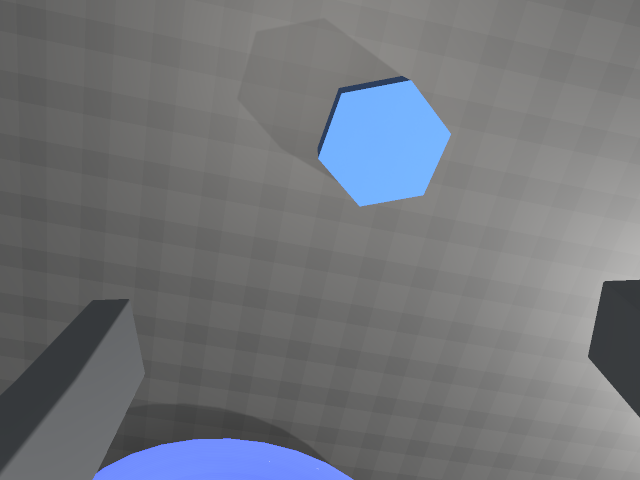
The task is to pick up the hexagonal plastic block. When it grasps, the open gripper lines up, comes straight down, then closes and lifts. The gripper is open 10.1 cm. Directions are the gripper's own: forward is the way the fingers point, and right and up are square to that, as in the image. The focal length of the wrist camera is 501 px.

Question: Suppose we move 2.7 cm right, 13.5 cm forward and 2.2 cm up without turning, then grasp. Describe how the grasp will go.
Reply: It's held firmly, and lifts cleanly.
